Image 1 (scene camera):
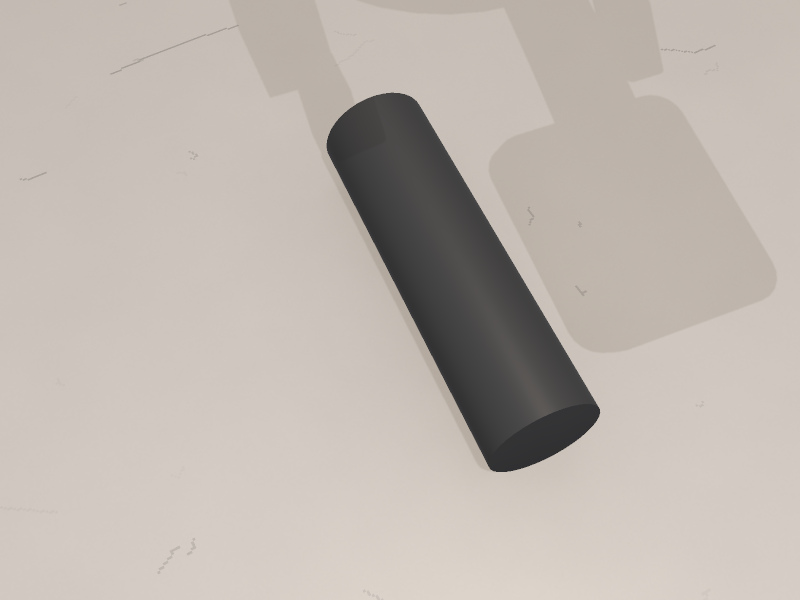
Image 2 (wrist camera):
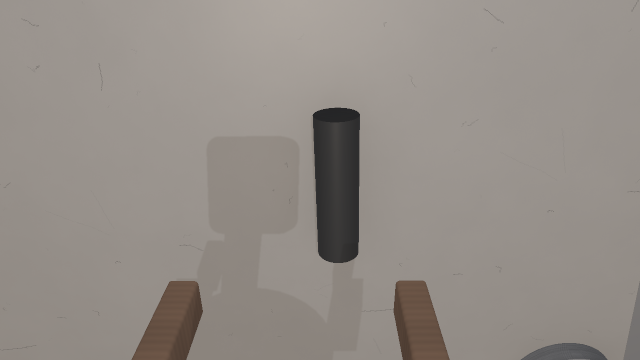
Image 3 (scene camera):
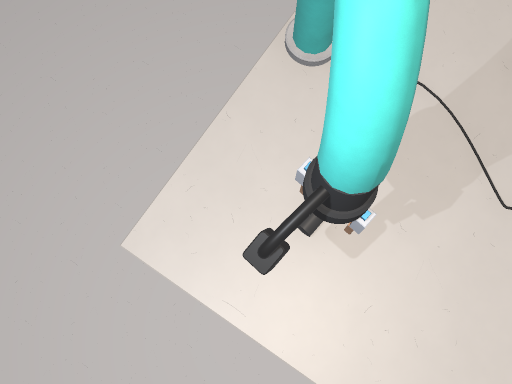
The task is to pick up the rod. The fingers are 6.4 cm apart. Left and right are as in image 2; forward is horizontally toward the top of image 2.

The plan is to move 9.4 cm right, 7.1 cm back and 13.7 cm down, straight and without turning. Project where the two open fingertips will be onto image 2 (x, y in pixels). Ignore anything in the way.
(403, 242) and (498, 242)

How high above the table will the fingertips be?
2.8 cm

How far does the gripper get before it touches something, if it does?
All the way

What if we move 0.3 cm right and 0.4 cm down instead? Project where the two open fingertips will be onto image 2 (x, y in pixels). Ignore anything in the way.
(213, 289) and (402, 289)

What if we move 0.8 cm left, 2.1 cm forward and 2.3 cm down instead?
(186, 207) and (366, 206)

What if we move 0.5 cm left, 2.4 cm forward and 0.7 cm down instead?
(182, 223) and (381, 222)

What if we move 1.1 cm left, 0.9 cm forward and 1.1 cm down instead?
(173, 254) and (359, 254)
